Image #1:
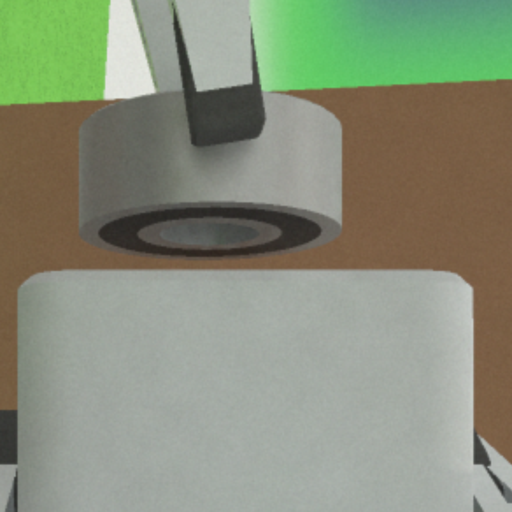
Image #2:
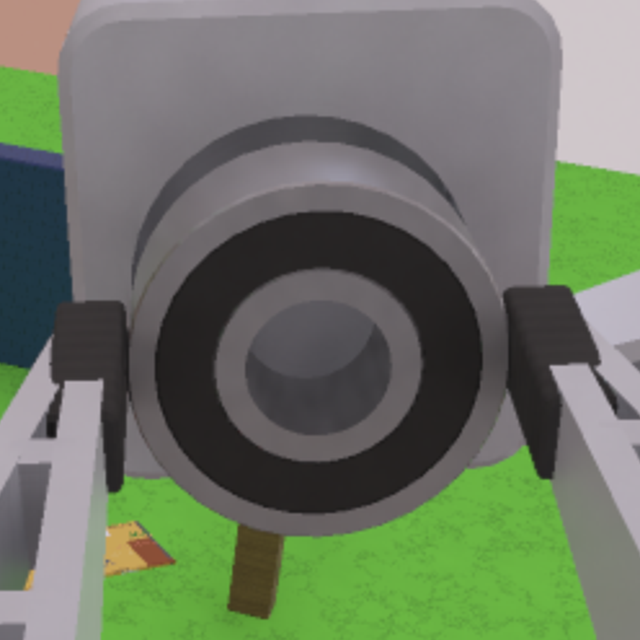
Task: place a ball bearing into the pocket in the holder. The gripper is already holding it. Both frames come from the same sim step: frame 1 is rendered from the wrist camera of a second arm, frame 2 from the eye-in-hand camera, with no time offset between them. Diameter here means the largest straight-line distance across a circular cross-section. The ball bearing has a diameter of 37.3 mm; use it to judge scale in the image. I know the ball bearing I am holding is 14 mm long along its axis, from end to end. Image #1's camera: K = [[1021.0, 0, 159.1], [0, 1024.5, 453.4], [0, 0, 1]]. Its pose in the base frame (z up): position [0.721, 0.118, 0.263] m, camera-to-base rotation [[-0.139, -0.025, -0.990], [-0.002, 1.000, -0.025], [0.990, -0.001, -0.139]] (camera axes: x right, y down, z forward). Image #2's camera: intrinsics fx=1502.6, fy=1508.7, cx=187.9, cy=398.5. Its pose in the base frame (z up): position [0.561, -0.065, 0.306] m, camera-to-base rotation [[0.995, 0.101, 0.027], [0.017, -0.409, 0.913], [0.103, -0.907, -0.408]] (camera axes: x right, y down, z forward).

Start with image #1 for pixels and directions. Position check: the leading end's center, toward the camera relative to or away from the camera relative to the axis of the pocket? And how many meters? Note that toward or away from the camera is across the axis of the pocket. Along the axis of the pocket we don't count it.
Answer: Away, 0.0001 m
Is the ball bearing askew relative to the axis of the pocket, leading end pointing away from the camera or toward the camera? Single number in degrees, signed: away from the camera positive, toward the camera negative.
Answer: 0
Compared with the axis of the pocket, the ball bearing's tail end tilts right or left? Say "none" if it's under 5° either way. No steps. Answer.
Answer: none
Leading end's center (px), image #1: x=209, y=234
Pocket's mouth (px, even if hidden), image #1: x=208, y=304
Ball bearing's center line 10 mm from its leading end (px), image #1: x=209, y=164
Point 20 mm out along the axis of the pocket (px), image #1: x=208, y=164
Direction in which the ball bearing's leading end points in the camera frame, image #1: [0.00, 1.00, -0.01]
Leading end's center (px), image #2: x=307, y=316
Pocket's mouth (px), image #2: x=301, y=284
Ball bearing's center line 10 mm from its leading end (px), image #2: x=315, y=352
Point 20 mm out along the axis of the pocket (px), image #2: x=315, y=353
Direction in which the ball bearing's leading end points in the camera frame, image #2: [0.00, -0.41, 0.91]
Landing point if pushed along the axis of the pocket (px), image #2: x=301, y=283
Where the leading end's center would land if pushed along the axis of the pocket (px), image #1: x=209, y=304
